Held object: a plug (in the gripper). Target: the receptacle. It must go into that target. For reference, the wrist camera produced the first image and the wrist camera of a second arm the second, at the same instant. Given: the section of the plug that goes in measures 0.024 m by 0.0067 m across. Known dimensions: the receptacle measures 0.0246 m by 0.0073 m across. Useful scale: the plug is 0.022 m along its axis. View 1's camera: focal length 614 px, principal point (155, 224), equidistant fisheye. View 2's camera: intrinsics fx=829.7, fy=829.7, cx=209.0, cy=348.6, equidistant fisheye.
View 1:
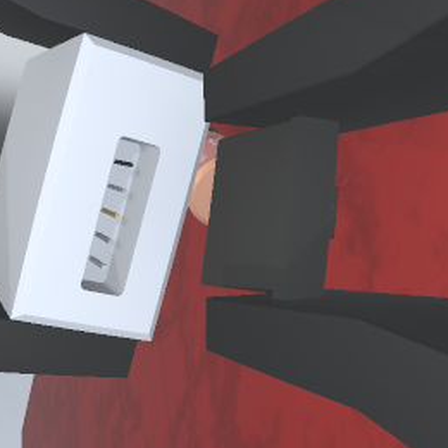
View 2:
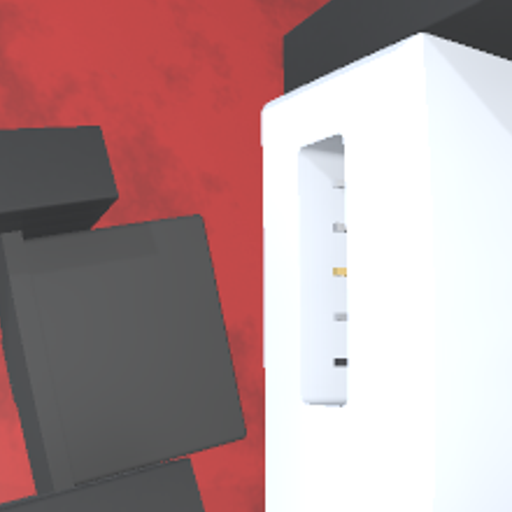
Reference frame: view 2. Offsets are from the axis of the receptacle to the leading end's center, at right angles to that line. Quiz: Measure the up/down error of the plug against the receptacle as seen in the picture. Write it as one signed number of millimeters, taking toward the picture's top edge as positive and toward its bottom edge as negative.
-6.1 mm
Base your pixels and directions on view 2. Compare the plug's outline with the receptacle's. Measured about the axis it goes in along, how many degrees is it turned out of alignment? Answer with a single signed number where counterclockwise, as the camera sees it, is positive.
+3 degrees
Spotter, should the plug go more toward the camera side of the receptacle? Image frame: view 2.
Yes
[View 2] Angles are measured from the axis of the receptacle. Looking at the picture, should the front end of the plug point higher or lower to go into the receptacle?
lower
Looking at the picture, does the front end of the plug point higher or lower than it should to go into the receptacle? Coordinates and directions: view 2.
higher
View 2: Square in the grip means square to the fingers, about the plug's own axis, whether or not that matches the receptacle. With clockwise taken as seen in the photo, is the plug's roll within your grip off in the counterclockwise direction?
No
